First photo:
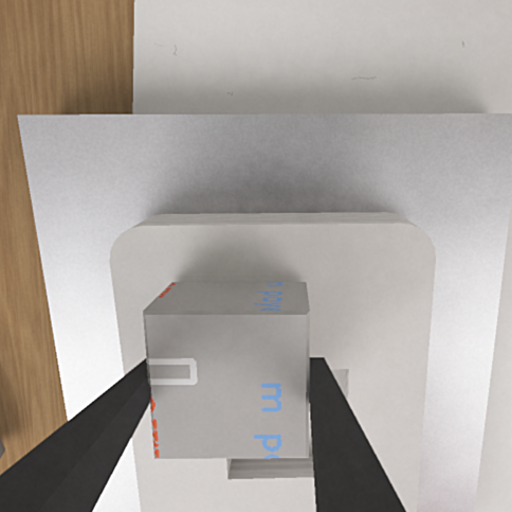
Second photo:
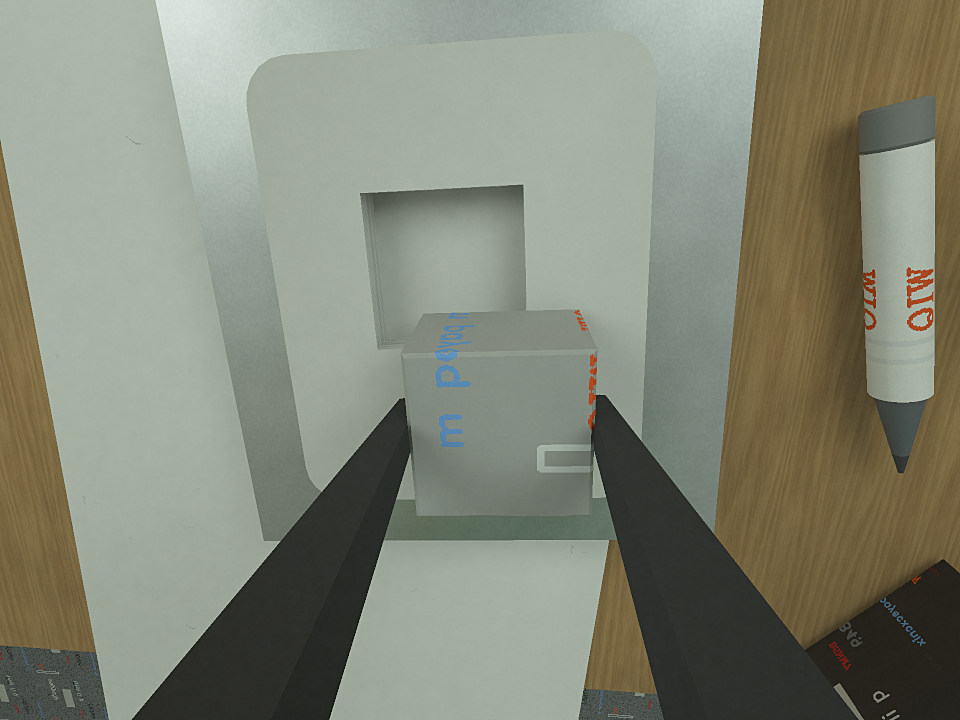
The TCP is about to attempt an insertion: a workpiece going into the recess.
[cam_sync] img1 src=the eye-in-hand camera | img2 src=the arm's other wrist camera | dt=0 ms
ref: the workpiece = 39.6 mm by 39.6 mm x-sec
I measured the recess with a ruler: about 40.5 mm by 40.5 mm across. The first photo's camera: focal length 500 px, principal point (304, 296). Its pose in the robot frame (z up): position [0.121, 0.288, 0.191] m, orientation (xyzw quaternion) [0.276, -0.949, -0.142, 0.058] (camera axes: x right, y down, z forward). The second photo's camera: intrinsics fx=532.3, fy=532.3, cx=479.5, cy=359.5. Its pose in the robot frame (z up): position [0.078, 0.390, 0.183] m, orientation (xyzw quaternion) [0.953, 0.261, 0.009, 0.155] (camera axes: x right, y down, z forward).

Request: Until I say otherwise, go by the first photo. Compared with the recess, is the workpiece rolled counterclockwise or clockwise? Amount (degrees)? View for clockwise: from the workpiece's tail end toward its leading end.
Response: clockwise, 1°
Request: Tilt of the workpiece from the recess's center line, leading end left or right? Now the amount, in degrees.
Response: right, 1°
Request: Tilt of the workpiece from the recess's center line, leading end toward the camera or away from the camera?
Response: away
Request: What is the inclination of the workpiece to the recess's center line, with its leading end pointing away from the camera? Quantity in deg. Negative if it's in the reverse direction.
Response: 3
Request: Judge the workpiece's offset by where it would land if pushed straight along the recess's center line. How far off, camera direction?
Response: 28.3 mm too close to the camera.
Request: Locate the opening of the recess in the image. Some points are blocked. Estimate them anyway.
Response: (286, 426)
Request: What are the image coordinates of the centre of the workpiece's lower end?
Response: (241, 344)
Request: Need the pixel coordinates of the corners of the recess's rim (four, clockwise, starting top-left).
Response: (221, 371), (348, 368), (346, 476), (227, 479)
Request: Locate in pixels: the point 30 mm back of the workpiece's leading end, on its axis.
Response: (229, 385)
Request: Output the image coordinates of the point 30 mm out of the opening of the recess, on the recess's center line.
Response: (286, 486)
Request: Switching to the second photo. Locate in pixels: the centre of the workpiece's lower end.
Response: (502, 381)
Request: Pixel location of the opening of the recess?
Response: (446, 271)
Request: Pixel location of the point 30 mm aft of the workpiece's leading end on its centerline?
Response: (500, 435)
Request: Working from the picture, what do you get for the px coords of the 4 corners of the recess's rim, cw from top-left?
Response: (359, 193), (523, 184), (527, 345), (377, 349)
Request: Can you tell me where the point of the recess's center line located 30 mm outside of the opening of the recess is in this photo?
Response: (428, 292)
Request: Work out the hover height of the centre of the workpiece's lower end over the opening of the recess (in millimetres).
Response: 1.3 mm
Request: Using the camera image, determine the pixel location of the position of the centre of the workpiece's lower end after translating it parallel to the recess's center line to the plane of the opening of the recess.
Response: (502, 380)
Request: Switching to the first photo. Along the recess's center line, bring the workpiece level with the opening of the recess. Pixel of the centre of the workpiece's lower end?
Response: (242, 342)
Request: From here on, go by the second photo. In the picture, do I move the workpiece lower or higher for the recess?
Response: Move it higher in the picture.
